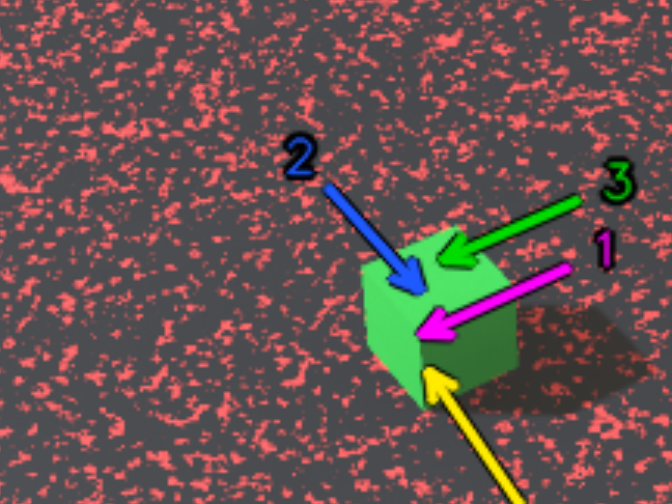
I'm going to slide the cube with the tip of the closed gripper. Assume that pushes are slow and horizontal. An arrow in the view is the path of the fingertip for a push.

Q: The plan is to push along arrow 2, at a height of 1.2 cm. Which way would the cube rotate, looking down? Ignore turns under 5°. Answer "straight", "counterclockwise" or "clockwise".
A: straight
